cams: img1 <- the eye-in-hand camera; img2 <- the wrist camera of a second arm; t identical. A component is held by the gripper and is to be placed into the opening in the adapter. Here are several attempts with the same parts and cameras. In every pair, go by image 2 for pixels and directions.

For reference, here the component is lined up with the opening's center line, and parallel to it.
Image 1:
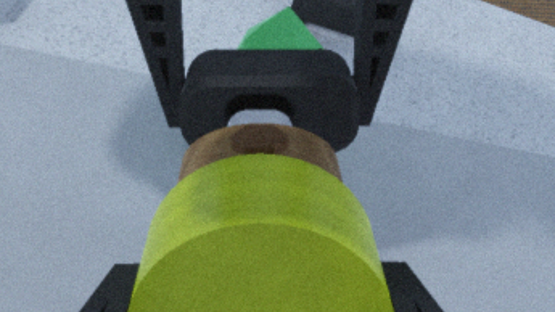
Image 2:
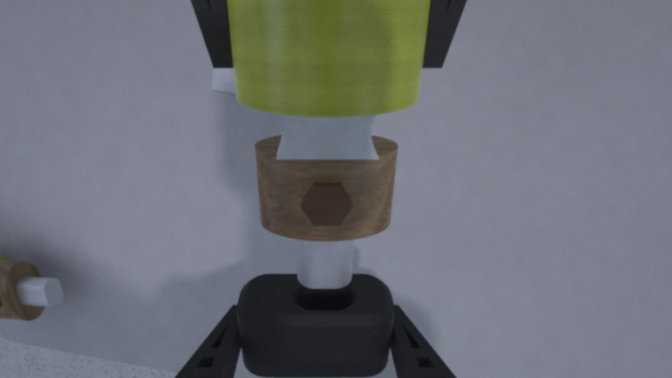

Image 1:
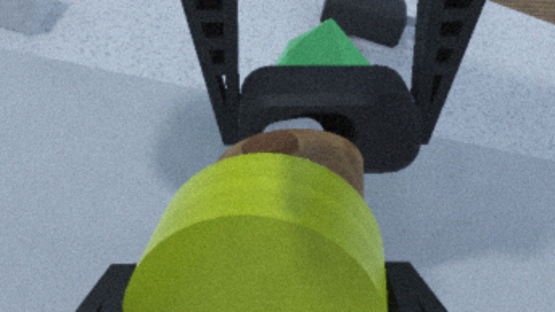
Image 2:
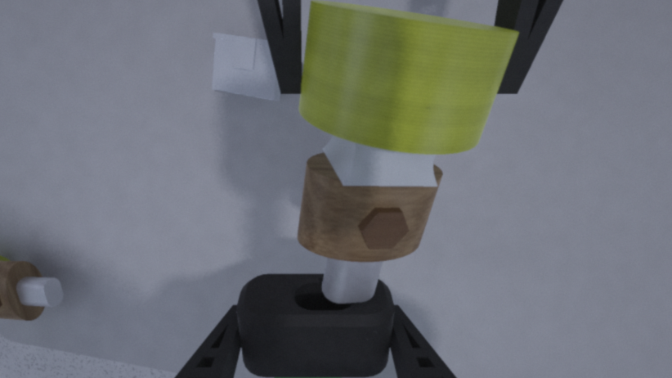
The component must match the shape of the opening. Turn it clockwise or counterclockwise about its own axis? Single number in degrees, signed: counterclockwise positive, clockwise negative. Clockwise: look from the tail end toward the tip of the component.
-13

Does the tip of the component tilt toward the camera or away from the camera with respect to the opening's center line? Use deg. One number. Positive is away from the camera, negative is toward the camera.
2

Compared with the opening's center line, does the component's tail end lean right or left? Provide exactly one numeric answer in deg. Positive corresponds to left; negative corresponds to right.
-8

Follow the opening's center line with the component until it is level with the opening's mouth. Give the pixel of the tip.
[347, 294]

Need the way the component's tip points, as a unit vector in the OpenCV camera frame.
[-0.13, 0.87, 0.48]

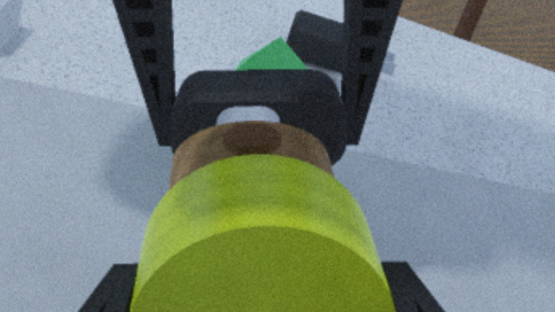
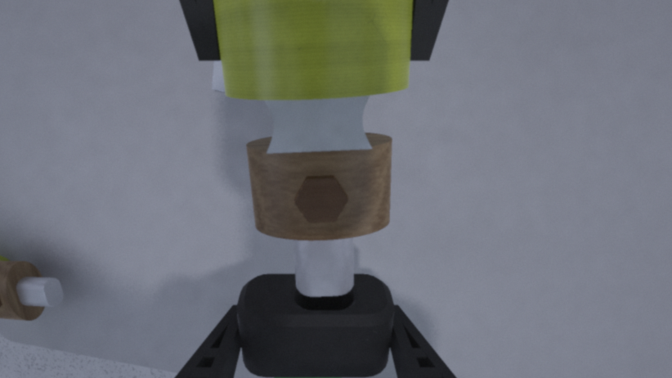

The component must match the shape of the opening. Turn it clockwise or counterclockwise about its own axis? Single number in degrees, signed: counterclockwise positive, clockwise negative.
0

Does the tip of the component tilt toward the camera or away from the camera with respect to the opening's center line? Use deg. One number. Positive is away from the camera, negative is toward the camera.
-6

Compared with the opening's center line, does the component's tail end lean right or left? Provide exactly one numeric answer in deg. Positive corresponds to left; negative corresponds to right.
3

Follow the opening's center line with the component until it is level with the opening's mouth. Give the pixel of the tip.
[324, 306]

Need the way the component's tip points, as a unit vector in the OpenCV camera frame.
[0.04, 0.93, 0.36]

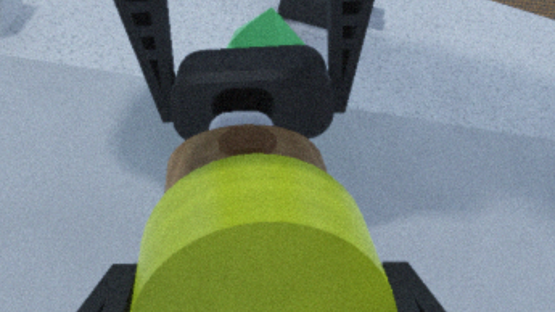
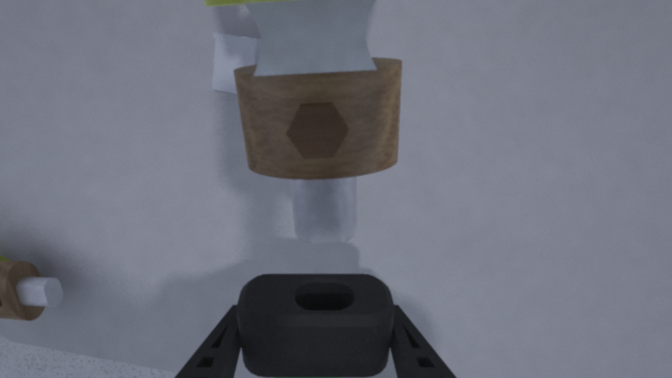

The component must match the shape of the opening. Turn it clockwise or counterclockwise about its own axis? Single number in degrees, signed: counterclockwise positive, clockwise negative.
3

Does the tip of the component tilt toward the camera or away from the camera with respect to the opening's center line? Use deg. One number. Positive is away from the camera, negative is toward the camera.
0

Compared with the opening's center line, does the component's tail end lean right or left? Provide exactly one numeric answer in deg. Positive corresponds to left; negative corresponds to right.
3

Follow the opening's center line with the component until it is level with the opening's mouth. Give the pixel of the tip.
[324, 306]

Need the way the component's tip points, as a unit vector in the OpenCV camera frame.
[0.06, 0.89, 0.45]

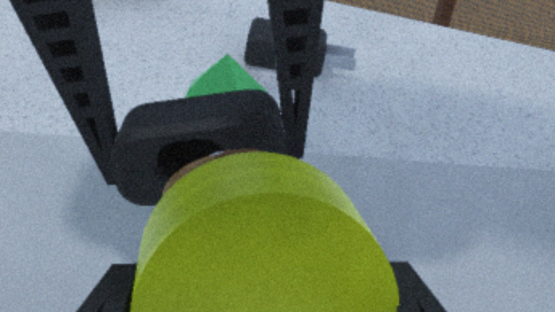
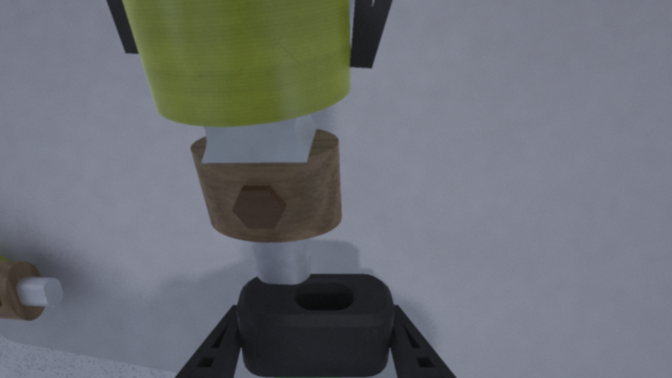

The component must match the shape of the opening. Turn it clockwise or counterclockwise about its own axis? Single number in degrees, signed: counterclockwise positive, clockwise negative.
7

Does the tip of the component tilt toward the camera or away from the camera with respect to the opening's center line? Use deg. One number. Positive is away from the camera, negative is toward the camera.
6

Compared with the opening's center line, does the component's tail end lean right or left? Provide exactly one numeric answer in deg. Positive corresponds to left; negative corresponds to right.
4

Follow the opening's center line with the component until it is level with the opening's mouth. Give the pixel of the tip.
[285, 294]

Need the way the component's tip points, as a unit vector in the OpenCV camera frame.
[0.07, 0.84, 0.53]
